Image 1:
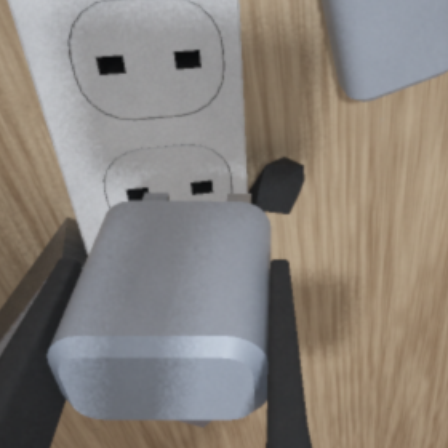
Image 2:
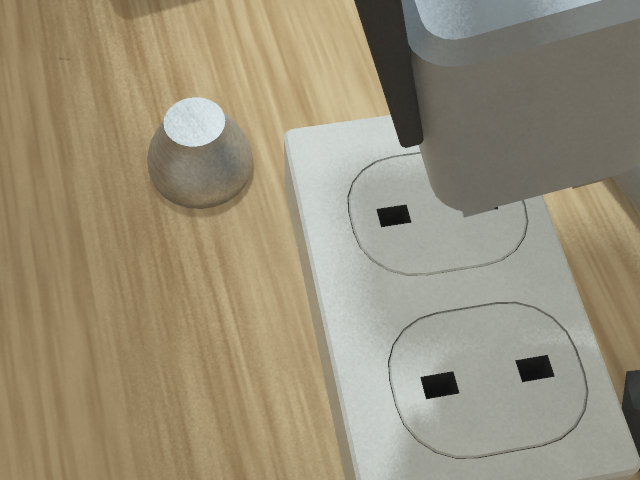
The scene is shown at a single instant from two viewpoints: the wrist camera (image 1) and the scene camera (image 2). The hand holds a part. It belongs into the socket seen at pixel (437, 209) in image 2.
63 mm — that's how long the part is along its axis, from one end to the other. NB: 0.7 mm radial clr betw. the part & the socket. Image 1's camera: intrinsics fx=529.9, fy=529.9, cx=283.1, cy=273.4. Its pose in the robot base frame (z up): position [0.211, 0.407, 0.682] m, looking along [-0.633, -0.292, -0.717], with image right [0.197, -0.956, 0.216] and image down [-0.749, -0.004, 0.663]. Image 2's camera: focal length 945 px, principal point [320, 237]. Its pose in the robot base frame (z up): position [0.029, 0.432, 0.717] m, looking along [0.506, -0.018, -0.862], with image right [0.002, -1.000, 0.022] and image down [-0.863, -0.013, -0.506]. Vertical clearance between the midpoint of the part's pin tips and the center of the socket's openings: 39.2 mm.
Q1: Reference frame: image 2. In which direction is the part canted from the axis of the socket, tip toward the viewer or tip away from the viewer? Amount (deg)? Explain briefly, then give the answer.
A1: Tip at [530, 192]
50 mm back along its center line: [531, 24]
If it were straight, that would be at [600, 14]
The difference has a component of 22.3 px toward the viewer
At about 4.74 px/mm, that's 22.3 / 4.74 = 4.7 mm
Its back end leans asin(4.7 / 50) = 5° that way, so its tip points away from the viewer
=> 5° away
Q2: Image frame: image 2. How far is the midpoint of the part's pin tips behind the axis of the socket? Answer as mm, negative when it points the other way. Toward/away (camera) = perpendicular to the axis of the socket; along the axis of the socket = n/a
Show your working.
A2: Image 2: tip at [530, 192], socket at [437, 209]
Image 1: tip at [199, 198], socket at [149, 62]
Let g be the gap along the axis, d the offset away from image 2's camera, and s the offset to the right in image 2
s ≈ 18.3 mm
In image 2 it looks 7.5 mm out along the axis: 0.55 g + 0.84 d - 0.06 s = 7.5
In image 1 it looks 34.2 mm out along the axis: 0.35 g - 0.84 d + 0.41 s = 34.2
Solving: g = 39.2 mm, d = -15.4 mm
=> -15.4
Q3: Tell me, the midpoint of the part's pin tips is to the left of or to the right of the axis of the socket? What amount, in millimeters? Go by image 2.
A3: 18.3 mm right
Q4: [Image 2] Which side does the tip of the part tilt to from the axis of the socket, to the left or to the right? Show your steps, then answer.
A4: Tip at [530, 192]
50 mm back along its center line: [531, 24]
If it were straight, that would be at [600, 14]
The difference has a component of 62.9 px to the left
At about 6.62 px/mm, that's 62.9 / 6.62 = 9.5 mm
Its back end leans asin(9.5 / 50) = 11° that way, so its tip points to the right
=> Right
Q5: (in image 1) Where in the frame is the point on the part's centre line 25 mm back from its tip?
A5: [186, 258]
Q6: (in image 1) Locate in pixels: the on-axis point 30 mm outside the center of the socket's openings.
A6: [154, 107]
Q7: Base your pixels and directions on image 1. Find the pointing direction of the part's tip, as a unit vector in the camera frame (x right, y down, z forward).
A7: [0.00, -0.67, 0.74]
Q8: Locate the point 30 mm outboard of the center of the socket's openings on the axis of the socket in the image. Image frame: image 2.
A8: [455, 135]
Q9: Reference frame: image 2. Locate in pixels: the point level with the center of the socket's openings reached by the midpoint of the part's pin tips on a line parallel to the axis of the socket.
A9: [494, 283]
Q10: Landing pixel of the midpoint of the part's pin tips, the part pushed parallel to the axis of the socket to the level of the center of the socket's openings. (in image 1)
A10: [186, 130]
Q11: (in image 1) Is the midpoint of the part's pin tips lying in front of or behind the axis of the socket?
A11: Behind
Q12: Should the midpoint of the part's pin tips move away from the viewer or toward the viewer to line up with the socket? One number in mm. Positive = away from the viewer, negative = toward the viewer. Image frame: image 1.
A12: -22.5
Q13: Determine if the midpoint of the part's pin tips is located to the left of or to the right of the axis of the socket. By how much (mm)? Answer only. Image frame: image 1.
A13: 8.1 mm right
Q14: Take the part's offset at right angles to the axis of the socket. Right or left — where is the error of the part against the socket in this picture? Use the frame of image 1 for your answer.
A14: Right
